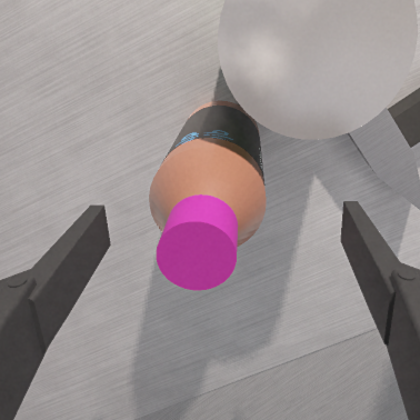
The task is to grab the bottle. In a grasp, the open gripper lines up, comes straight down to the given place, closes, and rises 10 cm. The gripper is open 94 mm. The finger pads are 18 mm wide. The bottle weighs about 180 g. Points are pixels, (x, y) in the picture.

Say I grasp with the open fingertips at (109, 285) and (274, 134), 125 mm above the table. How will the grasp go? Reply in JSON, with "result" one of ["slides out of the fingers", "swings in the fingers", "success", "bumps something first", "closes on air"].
{"result": "success"}
